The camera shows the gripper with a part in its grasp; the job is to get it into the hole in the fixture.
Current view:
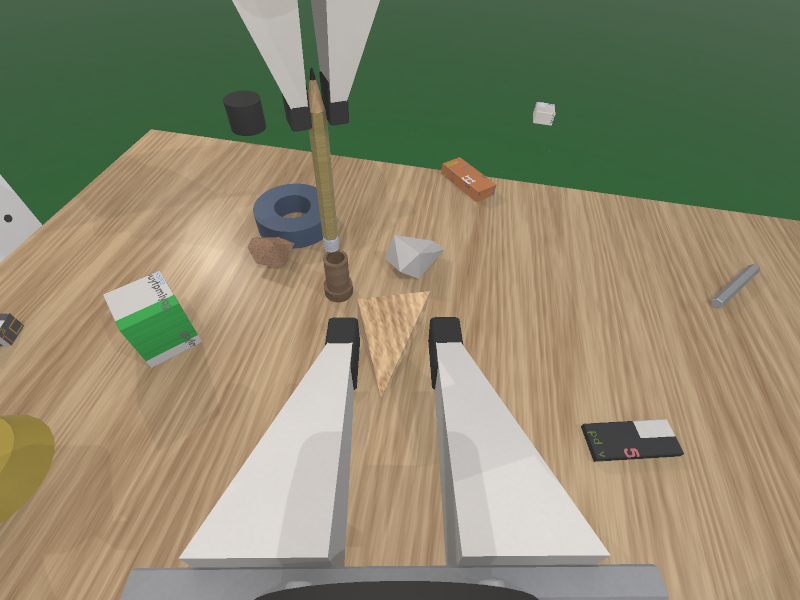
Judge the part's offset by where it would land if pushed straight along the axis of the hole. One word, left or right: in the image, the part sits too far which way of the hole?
left
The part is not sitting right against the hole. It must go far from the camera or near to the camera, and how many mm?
Near to the camera, by 5.2 mm.
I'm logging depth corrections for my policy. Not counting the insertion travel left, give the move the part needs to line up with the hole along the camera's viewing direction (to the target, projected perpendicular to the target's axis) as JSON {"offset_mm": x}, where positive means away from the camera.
{"offset_mm": -5.2}
